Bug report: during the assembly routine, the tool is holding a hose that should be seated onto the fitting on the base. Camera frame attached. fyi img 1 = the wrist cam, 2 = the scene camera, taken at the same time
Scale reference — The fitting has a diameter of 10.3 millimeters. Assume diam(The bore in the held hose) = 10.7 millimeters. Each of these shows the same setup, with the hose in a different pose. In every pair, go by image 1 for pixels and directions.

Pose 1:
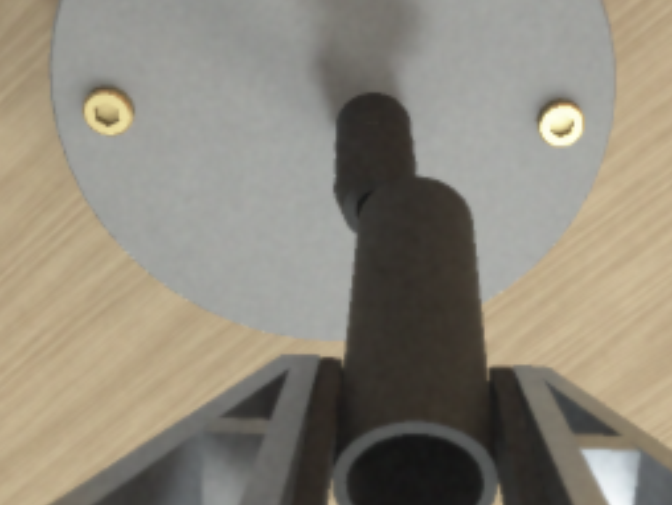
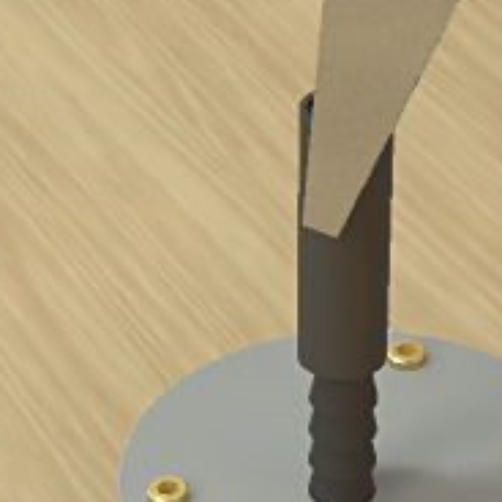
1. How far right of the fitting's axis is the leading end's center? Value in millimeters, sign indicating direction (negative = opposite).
4.1

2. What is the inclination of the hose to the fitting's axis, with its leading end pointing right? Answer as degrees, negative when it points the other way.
3.3

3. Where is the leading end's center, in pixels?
(415, 226)

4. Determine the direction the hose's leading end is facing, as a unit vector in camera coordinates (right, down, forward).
[-0.01, -0.54, 0.84]

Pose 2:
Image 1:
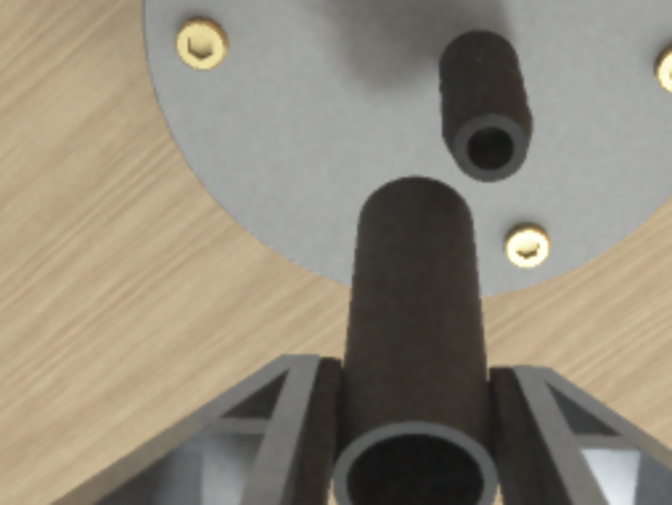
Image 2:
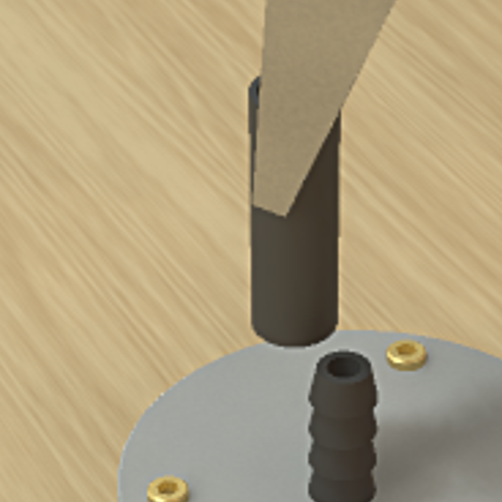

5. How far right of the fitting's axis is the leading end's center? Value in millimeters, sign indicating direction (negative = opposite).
-8.7

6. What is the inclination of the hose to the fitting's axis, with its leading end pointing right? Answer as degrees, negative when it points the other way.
0.0

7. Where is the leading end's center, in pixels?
(415, 226)

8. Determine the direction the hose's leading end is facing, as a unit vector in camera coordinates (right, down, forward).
[-0.01, -0.54, 0.84]

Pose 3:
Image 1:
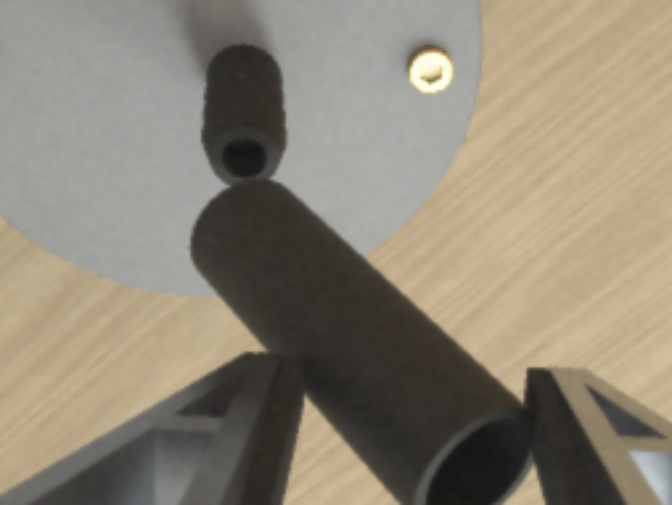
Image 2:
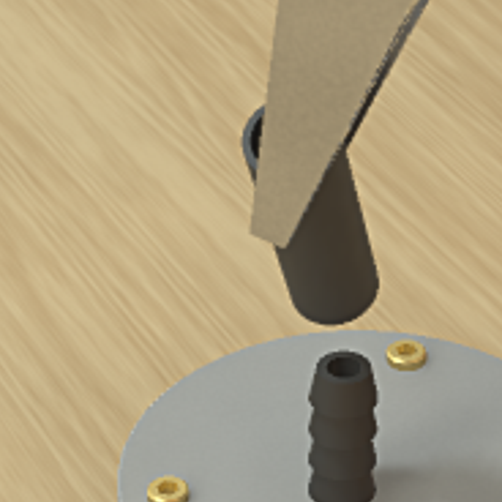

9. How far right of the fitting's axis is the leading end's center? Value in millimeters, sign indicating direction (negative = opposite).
0.1

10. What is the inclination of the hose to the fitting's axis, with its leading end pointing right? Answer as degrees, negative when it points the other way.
-26.9

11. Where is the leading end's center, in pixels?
(245, 232)

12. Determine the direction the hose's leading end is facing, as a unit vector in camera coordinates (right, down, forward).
[-0.58, -0.50, 0.64]

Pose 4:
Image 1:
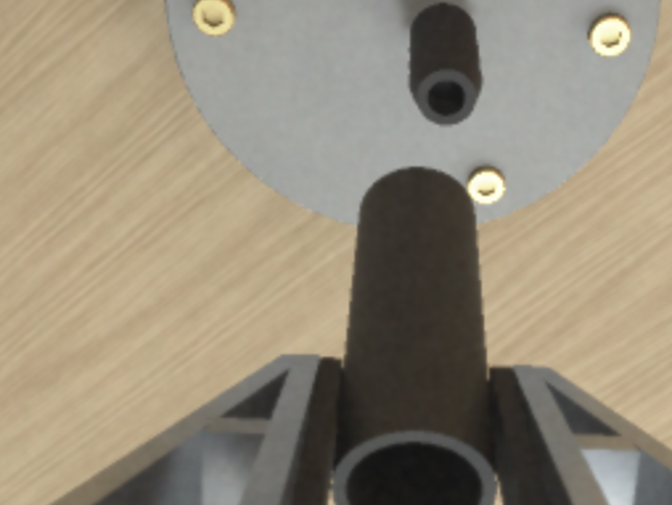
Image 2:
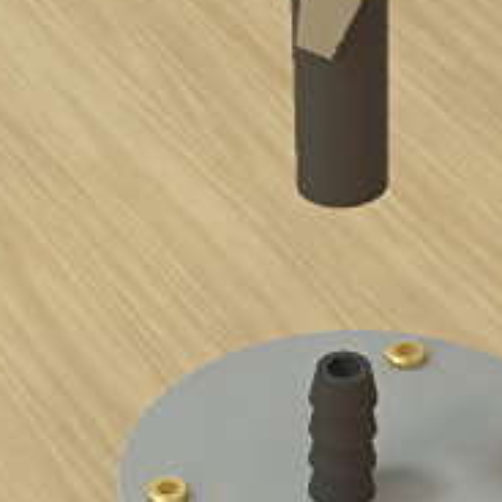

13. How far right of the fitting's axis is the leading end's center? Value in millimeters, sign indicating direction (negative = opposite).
-3.9

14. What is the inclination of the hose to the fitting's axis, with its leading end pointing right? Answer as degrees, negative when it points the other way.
0.2

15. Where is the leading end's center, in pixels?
(417, 216)

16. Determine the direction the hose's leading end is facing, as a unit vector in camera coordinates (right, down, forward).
[0.00, -0.58, 0.82]

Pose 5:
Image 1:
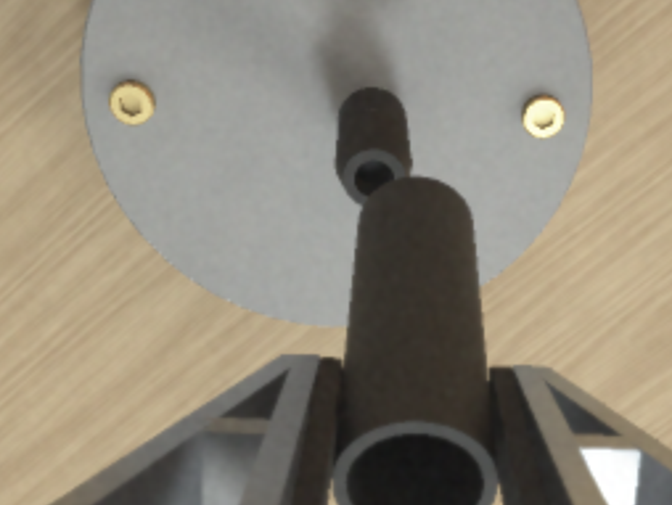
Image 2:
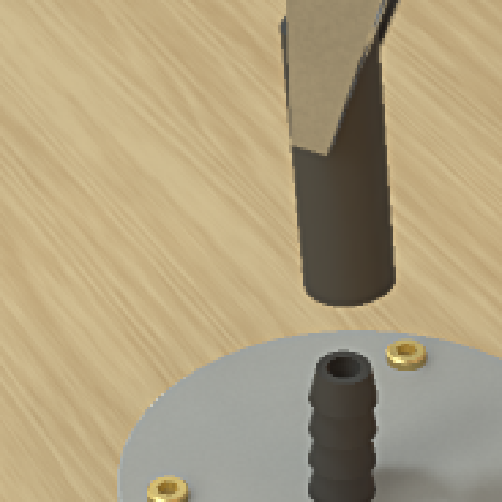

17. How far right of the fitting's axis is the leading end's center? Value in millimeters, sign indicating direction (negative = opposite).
4.5

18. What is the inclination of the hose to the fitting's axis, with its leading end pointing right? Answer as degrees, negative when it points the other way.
3.2

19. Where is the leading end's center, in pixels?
(415, 226)

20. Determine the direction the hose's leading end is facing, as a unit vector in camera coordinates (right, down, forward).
[-0.01, -0.54, 0.84]
